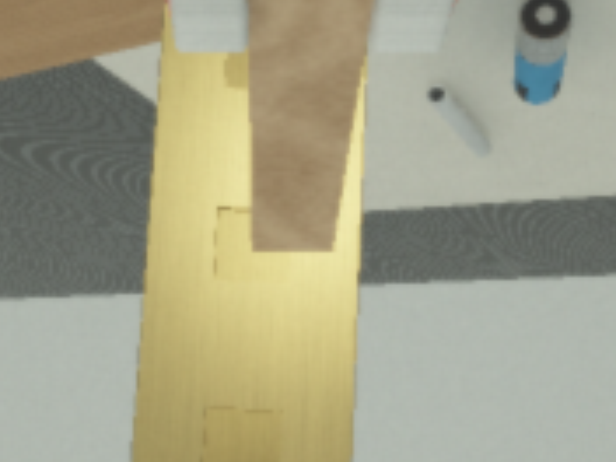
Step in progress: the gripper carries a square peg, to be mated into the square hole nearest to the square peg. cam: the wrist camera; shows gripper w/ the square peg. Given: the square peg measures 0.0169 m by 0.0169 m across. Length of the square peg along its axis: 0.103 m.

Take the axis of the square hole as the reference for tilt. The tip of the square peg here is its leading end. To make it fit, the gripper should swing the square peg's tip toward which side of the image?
Right

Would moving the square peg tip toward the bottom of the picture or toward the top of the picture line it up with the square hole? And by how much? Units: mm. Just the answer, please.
up, 0.7 mm

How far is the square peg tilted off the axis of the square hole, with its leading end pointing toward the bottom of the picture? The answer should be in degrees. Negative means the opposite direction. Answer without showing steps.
8

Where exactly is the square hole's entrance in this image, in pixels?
(253, 244)

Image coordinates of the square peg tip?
(291, 215)

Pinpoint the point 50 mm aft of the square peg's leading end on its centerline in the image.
(299, 99)

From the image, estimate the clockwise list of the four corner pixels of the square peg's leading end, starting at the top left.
(255, 182), (327, 182), (329, 249), (255, 249)

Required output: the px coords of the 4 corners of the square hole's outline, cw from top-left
(217, 206), (292, 209), (289, 283), (212, 280)

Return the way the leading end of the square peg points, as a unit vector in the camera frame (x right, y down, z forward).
[-0.02, 0.33, 0.94]

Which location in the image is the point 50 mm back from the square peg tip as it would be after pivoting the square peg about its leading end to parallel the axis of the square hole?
(288, 137)

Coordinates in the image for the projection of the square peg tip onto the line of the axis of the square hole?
(247, 212)

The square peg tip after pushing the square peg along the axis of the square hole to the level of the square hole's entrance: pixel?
(292, 247)
